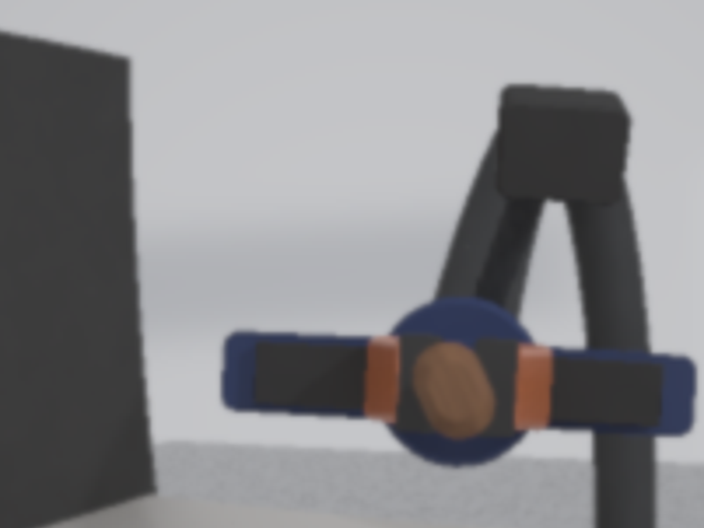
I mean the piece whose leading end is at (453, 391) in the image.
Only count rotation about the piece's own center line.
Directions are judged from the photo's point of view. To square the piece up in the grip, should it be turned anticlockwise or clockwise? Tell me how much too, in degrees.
27 degrees clockwise

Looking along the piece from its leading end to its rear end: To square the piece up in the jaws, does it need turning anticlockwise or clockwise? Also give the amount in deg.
27 degrees clockwise

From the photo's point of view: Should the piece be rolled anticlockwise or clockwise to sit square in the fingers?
Clockwise

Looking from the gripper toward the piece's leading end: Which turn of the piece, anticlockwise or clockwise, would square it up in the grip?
Anticlockwise
